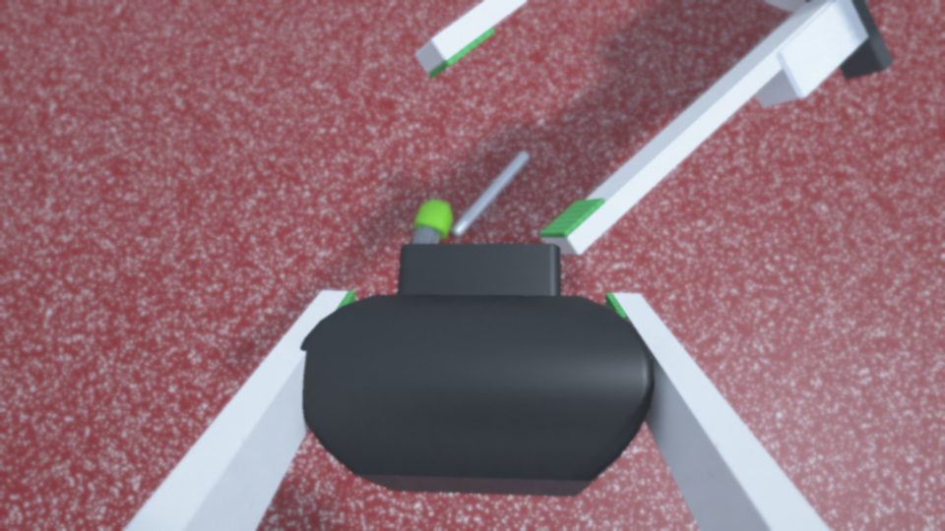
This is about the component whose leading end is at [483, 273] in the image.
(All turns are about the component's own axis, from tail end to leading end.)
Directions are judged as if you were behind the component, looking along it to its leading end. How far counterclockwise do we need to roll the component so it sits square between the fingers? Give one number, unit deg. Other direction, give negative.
-4
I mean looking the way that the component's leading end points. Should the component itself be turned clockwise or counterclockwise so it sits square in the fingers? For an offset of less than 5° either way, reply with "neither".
neither
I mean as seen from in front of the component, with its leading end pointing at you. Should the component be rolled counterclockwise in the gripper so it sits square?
Yes
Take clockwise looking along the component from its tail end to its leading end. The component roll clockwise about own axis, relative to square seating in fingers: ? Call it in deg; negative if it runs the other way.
-4
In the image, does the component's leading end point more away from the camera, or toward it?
Away
